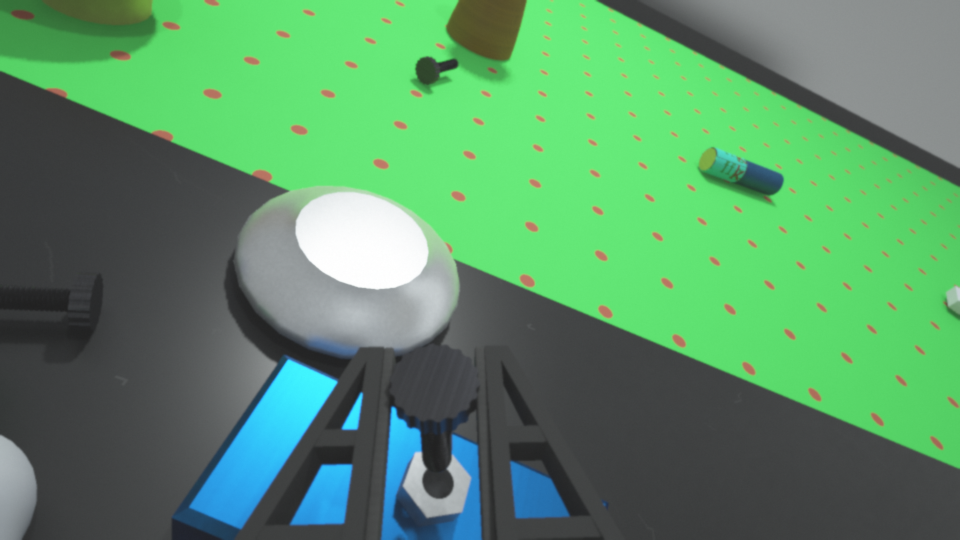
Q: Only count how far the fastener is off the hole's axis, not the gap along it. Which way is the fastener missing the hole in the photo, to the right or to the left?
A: It's missing it to the left.

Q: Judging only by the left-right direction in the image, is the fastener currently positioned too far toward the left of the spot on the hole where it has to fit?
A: Yes

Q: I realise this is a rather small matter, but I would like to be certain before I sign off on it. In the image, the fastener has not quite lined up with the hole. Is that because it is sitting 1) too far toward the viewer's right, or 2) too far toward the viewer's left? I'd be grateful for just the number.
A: 2

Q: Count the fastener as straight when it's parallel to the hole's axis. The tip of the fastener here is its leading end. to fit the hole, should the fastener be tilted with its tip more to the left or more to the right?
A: left

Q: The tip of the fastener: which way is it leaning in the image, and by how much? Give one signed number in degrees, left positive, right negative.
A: -20°

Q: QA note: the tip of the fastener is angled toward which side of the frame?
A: Right
